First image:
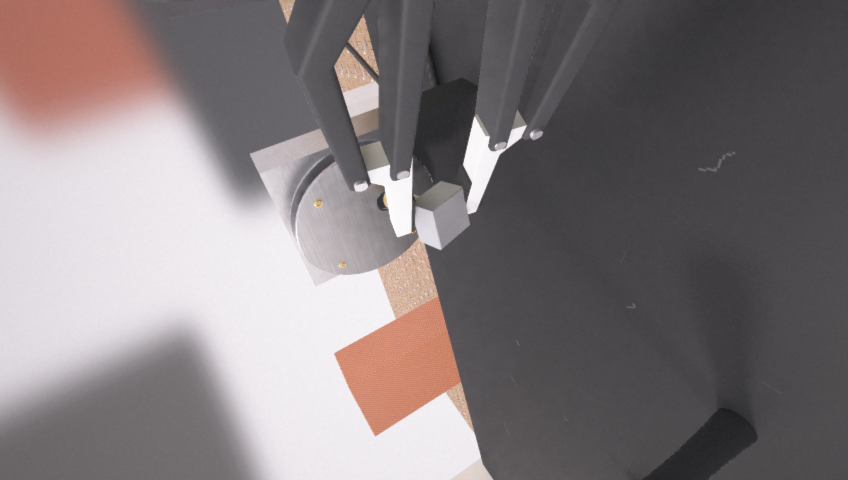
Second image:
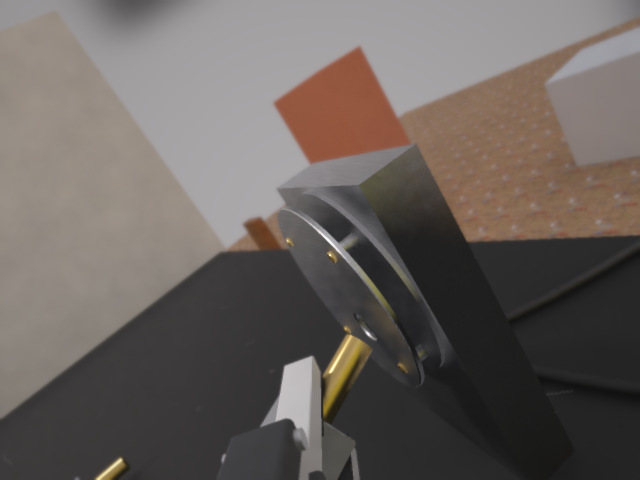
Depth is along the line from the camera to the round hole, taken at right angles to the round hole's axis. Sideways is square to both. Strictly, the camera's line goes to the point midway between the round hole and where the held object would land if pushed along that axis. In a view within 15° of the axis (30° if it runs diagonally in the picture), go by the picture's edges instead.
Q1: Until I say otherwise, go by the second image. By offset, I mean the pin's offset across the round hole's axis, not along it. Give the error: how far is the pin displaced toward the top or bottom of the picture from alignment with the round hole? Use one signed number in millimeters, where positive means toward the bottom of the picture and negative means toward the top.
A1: +3 mm

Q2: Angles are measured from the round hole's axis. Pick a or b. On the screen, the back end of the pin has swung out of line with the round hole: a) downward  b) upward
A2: a

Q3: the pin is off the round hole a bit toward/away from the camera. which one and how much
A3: toward, 5 mm
